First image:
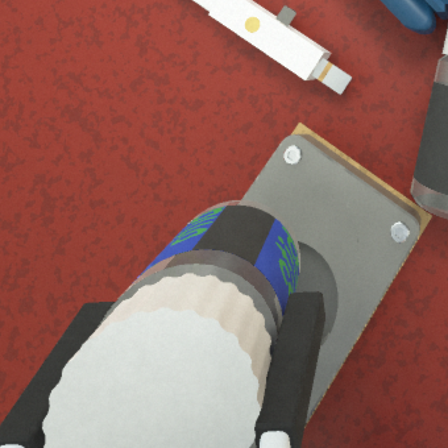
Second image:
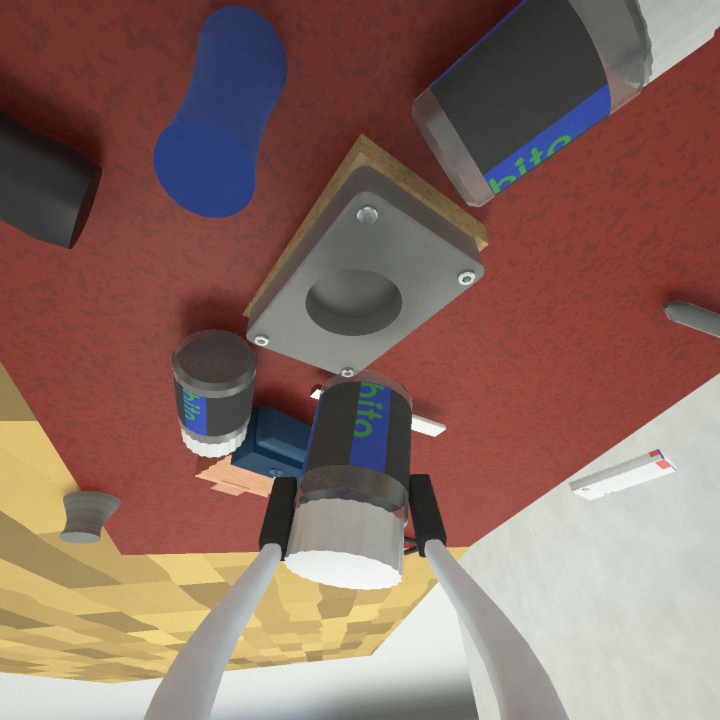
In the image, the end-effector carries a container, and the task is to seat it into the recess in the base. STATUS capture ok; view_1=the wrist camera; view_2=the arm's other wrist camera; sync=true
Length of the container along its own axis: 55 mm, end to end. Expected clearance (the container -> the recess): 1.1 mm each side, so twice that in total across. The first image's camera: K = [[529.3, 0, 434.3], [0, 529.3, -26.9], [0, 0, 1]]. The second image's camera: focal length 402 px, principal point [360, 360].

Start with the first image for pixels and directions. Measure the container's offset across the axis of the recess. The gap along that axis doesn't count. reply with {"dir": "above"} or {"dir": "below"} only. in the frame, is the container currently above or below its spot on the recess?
{"dir": "above"}
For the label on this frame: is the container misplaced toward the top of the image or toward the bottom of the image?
Top
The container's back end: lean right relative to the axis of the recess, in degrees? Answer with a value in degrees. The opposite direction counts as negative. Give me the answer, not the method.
9
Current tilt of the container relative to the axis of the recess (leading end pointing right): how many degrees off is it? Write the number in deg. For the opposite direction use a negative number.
-9
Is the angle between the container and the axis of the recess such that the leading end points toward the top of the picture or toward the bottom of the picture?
Up
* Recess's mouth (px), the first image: [280, 302]
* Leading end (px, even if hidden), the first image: [236, 263]
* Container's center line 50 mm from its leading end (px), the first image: [165, 396]
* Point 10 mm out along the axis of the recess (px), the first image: [269, 315]
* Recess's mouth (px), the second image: [354, 305]
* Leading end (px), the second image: [366, 396]
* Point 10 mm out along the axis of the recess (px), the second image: [354, 328]
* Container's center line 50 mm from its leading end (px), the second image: [345, 551]
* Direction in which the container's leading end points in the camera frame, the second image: [0.12, -0.73, 0.68]
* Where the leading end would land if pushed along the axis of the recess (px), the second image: [364, 335]
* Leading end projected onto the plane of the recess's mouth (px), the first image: [269, 239]
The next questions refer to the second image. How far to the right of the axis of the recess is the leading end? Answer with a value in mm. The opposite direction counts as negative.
3.3
